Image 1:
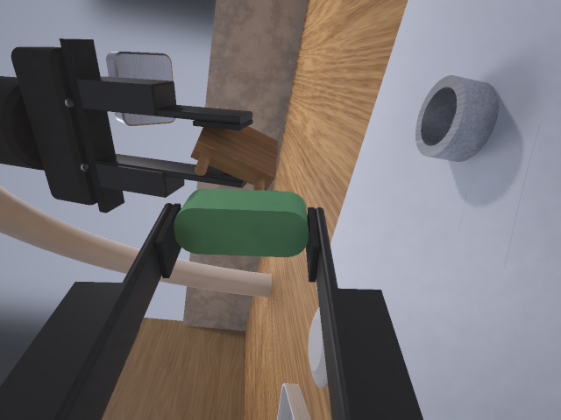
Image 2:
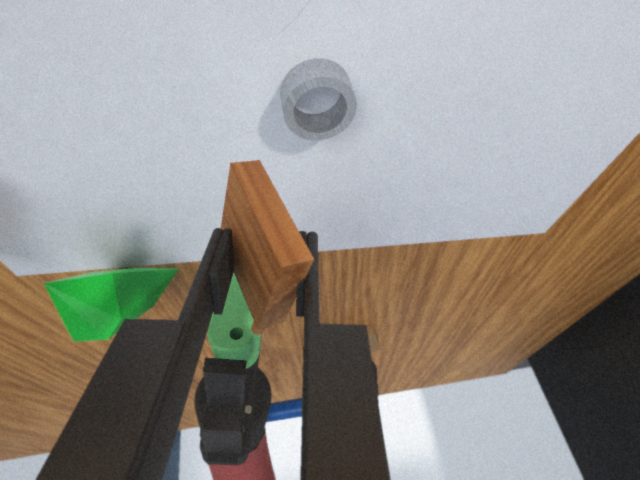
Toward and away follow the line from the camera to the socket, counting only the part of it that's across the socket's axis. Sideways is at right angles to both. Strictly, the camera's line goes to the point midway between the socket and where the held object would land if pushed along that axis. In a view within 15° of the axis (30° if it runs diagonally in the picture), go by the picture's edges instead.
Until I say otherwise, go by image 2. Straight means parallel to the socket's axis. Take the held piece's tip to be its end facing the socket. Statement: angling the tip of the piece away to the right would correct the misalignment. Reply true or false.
true
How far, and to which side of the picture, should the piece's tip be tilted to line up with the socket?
13° to the right
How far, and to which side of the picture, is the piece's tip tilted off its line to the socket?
13° to the left
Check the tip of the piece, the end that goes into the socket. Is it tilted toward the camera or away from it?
Away from it
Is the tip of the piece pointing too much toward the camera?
No
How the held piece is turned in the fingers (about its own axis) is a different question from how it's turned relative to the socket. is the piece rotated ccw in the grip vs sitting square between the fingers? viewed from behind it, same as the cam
yes
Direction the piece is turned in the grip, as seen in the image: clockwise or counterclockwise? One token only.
counterclockwise
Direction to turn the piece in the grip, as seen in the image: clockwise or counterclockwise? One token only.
clockwise
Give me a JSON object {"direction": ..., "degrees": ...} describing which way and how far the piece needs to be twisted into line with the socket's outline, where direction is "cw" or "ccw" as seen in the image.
{"direction": "cw", "degrees": 27}
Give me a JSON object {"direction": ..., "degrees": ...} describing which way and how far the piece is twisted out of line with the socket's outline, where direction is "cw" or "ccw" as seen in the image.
{"direction": "ccw", "degrees": 27}
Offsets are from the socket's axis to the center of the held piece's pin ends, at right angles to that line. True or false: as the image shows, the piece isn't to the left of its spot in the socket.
True
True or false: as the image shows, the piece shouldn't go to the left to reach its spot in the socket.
False
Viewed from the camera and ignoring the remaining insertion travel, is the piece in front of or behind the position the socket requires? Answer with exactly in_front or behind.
in_front
